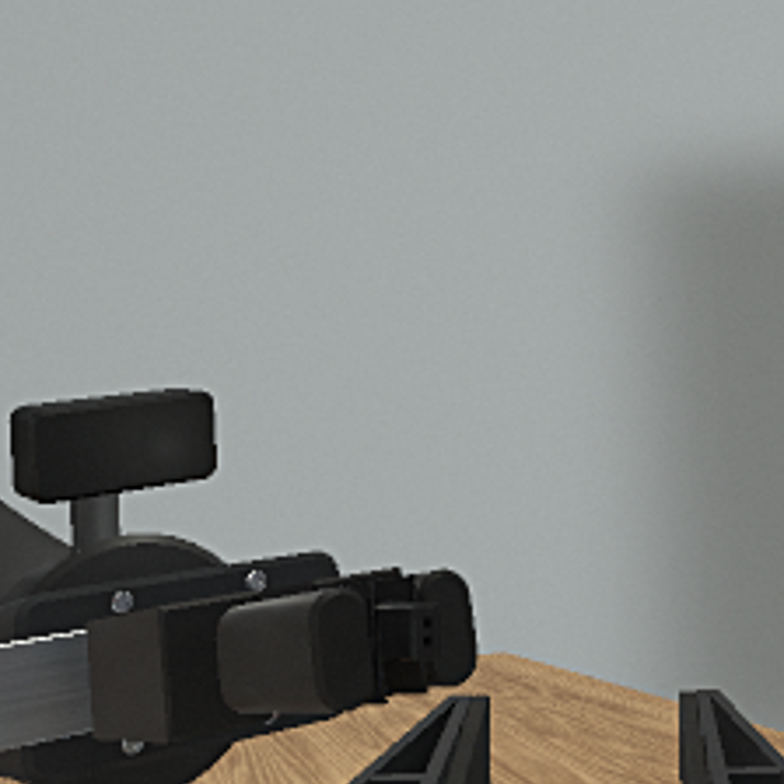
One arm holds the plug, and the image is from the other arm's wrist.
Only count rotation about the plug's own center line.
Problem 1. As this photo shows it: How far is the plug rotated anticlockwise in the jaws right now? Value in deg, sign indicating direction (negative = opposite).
-5.2
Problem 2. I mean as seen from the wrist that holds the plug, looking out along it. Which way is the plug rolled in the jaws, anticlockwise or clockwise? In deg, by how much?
anticlockwise, 5.2 deg
